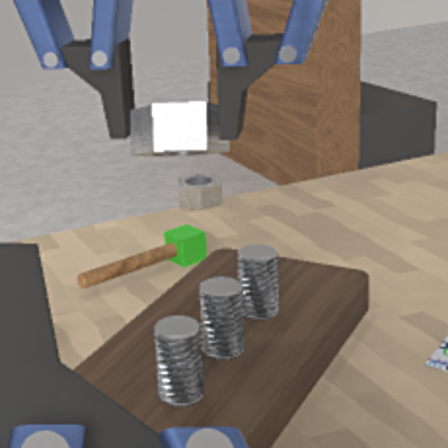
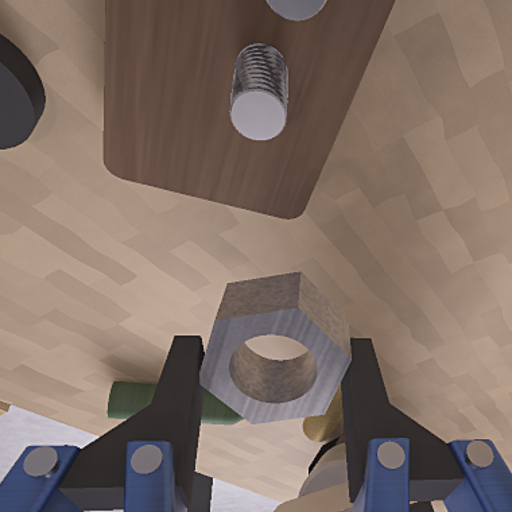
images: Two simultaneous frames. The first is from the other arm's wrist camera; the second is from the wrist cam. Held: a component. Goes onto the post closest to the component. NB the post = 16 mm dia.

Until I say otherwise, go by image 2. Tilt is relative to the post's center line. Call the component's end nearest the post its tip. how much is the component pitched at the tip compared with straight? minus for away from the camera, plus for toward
-20.0°
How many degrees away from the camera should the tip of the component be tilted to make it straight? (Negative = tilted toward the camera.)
-20.0°
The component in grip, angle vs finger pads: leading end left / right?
right
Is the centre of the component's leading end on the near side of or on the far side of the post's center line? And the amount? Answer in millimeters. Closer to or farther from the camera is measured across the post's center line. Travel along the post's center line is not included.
far side, 9.5 mm
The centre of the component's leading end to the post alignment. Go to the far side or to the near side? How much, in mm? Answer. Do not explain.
near side, 9.5 mm
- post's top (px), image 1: (177, 325)
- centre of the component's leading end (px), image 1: (179, 153)
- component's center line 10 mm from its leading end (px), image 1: (178, 120)
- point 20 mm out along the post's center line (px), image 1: (173, 271)
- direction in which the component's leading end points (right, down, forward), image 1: [0.04, 1.00, -0.02]
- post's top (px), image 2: (258, 116)
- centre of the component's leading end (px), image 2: (279, 329)
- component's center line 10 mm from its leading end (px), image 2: (275, 358)
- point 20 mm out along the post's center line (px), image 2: (255, 161)
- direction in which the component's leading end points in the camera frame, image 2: [-0.03, -0.53, 0.84]
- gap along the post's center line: 63.8 mm
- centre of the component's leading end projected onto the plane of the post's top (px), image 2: (281, 149)
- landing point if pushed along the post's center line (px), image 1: (190, 341)
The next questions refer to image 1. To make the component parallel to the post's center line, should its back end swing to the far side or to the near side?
near side
